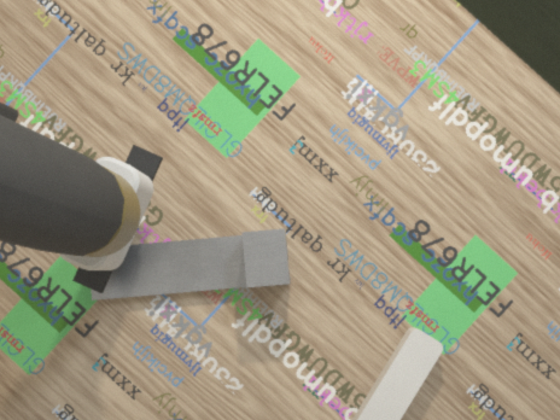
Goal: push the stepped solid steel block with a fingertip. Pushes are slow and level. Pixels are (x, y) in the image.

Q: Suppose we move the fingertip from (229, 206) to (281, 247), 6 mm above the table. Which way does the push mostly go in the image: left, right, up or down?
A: right

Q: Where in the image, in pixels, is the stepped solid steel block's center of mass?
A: (221, 262)

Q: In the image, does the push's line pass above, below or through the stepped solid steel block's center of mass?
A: Above it

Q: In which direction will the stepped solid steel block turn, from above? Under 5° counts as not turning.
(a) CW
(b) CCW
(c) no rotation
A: a
